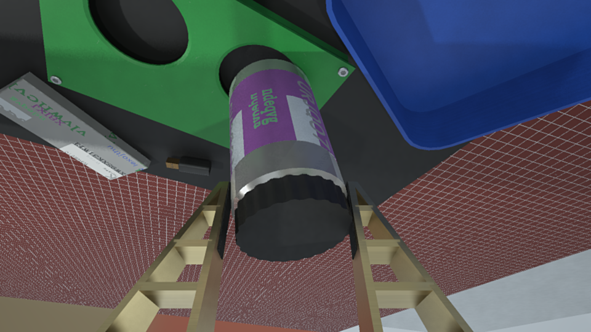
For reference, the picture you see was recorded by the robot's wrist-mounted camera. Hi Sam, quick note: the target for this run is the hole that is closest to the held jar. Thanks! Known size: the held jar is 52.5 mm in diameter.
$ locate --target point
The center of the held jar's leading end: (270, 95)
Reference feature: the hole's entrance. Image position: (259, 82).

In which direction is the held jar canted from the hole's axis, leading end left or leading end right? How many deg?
Left, 10°
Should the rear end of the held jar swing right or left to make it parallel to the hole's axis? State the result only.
Left
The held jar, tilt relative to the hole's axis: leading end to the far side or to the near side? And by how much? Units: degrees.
Far side, 8°
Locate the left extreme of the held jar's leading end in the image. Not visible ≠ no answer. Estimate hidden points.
(232, 91)
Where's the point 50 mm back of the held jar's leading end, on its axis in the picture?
(280, 148)
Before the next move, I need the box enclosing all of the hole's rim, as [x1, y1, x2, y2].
[218, 45, 299, 112]
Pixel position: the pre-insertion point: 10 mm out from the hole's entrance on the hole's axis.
(257, 92)
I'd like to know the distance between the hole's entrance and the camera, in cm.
21.0 cm
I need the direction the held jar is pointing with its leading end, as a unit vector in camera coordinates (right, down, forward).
[-0.16, -0.73, 0.67]
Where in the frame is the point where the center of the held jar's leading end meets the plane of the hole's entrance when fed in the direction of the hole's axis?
(271, 85)
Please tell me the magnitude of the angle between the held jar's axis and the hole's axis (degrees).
13°
